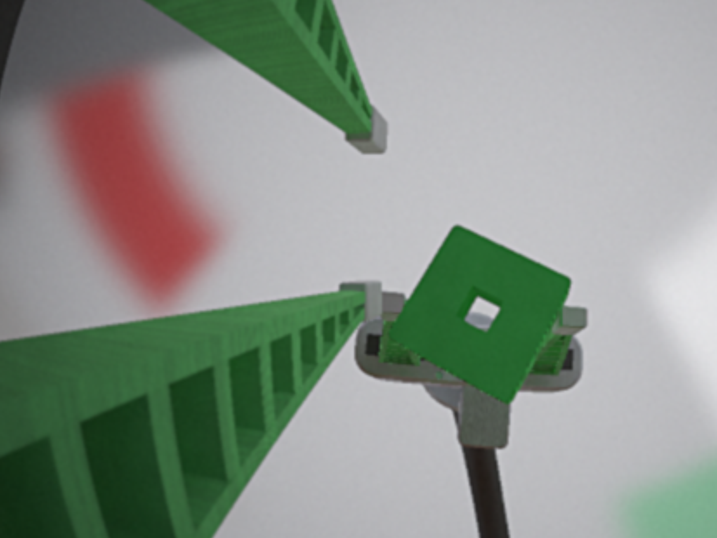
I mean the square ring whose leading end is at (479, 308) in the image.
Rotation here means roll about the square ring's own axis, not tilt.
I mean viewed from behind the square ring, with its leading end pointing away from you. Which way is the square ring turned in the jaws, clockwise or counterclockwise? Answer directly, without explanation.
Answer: counterclockwise
